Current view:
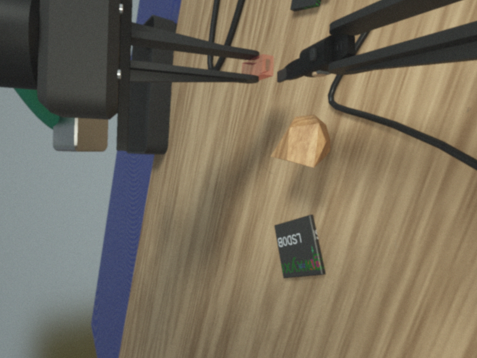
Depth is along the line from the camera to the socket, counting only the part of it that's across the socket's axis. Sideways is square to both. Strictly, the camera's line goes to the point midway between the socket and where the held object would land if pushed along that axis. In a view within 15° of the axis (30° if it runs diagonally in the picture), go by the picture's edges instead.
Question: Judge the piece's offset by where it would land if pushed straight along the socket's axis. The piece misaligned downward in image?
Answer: Yes
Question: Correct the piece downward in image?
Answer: No
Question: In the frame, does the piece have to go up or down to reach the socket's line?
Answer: It has to go up in the frame.
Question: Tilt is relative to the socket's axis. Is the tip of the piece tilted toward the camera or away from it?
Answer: away
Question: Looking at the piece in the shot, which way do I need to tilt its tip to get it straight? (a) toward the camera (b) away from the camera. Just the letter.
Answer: a
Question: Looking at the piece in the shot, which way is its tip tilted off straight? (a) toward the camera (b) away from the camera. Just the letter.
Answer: b
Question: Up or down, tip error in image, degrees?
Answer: Down 3°
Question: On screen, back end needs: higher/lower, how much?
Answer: Lower, 3°
